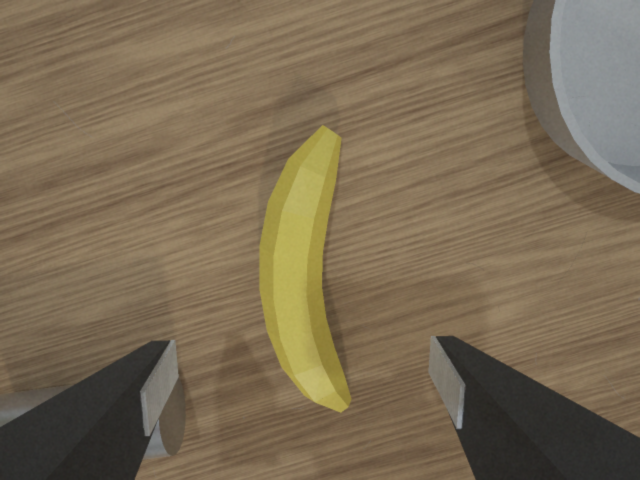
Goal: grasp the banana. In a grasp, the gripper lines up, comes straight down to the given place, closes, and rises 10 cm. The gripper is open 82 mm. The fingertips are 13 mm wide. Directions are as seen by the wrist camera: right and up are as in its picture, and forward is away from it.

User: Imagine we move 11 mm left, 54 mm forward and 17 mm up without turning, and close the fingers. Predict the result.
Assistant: It's held firmly, and lifts cleanly.

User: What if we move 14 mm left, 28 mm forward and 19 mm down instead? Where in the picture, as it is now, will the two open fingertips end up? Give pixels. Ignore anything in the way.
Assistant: (163, 389) and (375, 384)

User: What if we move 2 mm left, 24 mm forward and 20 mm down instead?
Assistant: (190, 394) and (408, 390)

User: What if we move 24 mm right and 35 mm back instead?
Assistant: (229, 395) and (557, 389)

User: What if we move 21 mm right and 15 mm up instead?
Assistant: (243, 312) and (494, 308)

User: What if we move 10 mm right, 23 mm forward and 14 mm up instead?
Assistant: (222, 305) and (440, 302)

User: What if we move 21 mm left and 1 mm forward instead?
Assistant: (113, 357) and (364, 353)

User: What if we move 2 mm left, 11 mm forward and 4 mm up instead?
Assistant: (181, 339) and (416, 335)

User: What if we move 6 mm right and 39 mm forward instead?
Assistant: (222, 333) and (421, 330)
